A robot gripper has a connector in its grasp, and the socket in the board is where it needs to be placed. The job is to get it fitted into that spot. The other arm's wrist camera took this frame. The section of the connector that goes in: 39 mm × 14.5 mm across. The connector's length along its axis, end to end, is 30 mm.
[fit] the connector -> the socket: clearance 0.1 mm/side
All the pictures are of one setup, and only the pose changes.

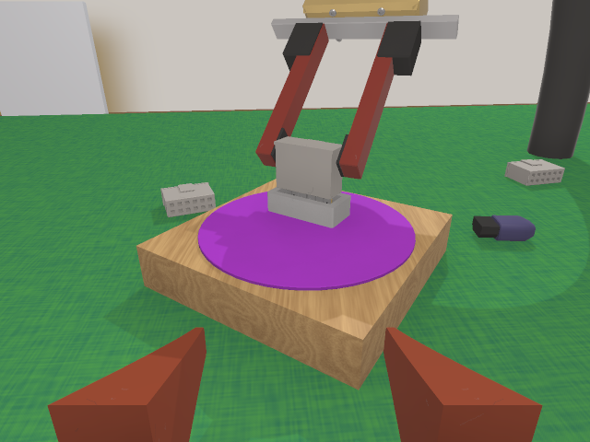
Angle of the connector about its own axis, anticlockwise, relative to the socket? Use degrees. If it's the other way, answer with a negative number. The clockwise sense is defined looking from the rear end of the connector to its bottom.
0

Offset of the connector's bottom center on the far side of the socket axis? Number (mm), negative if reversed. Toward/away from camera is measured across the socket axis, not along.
0

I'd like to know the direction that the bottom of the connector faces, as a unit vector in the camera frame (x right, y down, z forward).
[0.01, 0.90, 0.43]

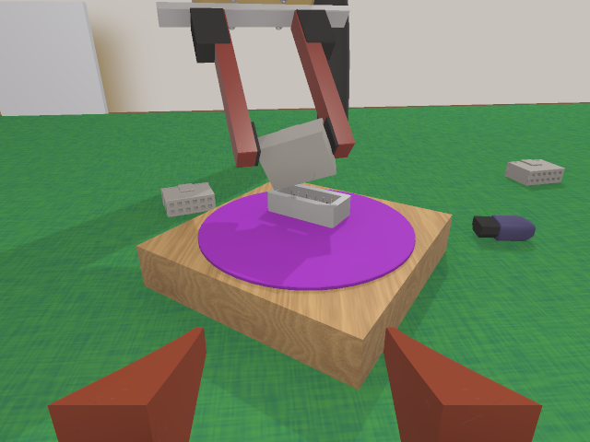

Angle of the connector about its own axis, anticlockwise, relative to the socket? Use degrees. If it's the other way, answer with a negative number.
27

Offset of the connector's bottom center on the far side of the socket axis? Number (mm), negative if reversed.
-3

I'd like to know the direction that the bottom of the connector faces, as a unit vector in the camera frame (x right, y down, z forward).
[0.34, 0.71, 0.62]

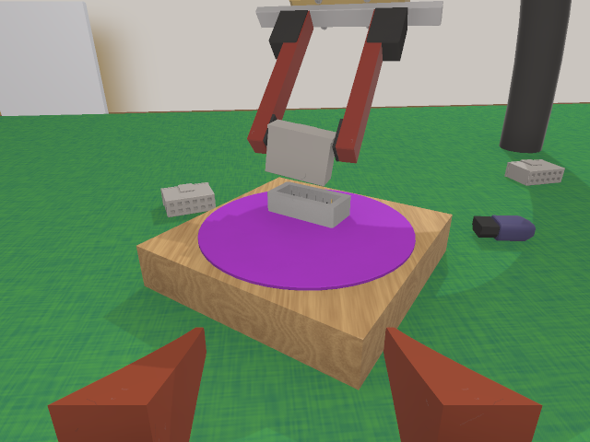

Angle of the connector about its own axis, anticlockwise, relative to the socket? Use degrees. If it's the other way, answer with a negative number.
12

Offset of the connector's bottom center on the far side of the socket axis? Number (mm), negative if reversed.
4

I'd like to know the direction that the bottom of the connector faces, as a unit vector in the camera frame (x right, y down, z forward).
[-0.11, 0.86, 0.49]

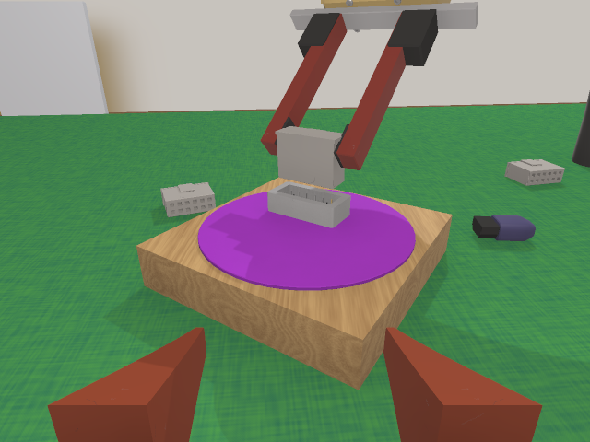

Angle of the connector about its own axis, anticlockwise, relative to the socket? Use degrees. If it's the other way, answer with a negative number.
0

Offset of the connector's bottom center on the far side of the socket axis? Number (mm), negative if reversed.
2

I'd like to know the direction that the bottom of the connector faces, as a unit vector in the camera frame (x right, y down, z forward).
[0.03, 0.89, 0.46]

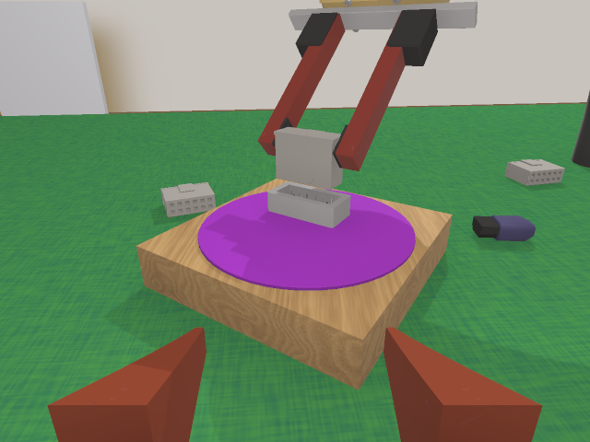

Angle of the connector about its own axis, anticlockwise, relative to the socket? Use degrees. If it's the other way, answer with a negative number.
0

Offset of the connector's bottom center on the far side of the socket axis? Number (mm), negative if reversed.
0

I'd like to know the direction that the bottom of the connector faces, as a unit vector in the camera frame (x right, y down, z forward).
[0.01, 0.90, 0.43]

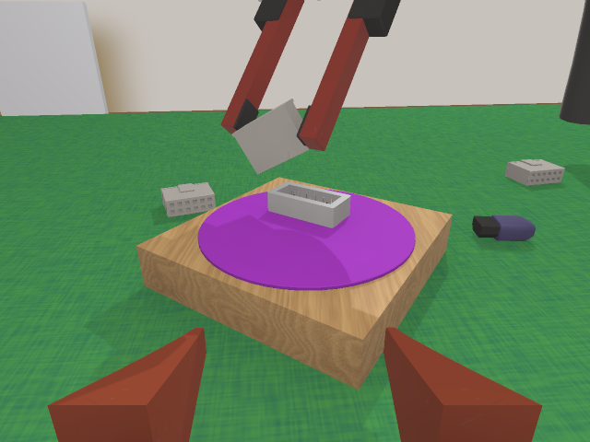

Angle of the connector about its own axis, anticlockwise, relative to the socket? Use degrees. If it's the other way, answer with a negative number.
15

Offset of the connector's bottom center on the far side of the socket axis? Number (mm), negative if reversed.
9

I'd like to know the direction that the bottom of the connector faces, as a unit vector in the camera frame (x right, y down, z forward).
[0.49, 0.82, 0.30]
